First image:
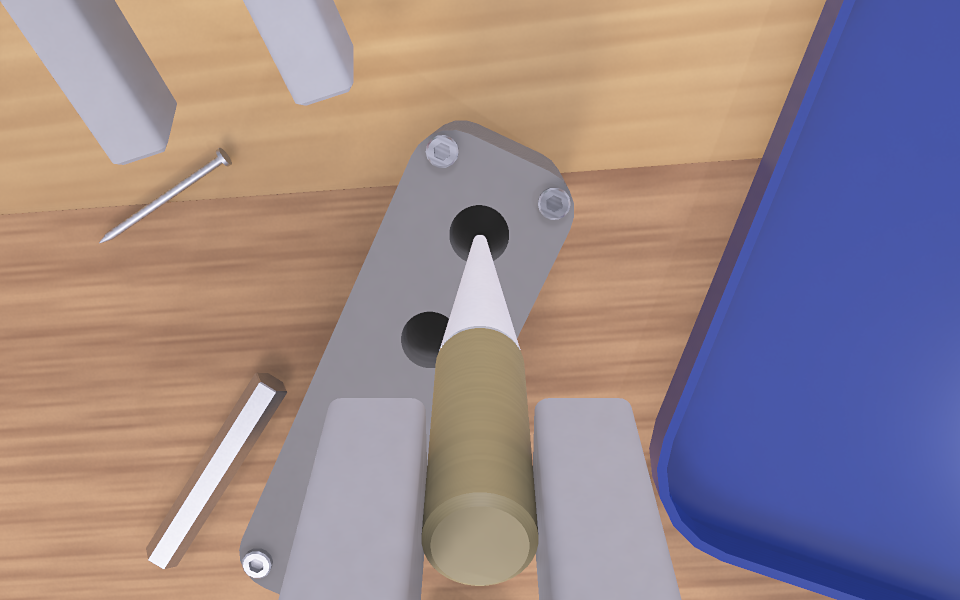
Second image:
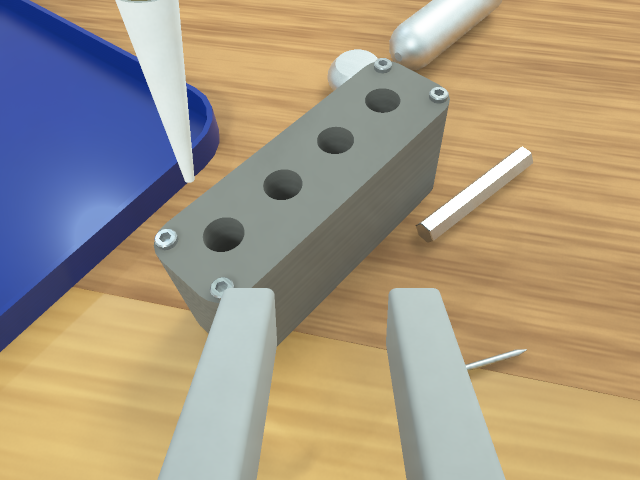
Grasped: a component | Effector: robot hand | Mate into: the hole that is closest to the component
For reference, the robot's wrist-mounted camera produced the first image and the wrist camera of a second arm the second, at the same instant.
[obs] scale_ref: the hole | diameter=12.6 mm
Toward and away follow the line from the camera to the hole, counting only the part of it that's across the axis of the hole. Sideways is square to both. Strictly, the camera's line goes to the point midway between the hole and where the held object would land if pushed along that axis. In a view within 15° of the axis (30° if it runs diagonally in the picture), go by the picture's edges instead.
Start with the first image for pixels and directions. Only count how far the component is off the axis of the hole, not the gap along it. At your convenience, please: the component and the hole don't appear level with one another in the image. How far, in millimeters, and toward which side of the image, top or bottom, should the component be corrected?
Toward the bottom, 3.5 mm

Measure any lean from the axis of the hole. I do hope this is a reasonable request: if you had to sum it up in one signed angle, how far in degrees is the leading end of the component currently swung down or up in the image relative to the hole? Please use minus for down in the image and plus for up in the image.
+13°

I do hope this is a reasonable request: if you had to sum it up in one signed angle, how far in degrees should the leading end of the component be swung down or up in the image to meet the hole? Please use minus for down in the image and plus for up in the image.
-13°

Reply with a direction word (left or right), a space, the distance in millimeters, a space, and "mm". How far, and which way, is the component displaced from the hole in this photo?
right 1.0 mm

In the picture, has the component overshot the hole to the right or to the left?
It has overshot to the right.

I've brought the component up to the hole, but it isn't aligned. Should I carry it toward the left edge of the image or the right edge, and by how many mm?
The left edge, 1.0 mm

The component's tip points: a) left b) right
a

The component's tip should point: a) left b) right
b

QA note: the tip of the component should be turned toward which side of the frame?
Right
